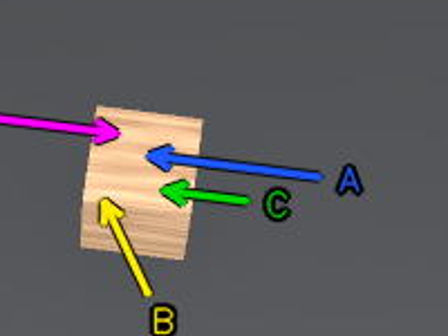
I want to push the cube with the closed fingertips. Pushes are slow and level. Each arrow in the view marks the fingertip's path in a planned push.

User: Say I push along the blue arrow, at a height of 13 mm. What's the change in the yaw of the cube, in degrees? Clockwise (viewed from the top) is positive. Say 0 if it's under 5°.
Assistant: -40
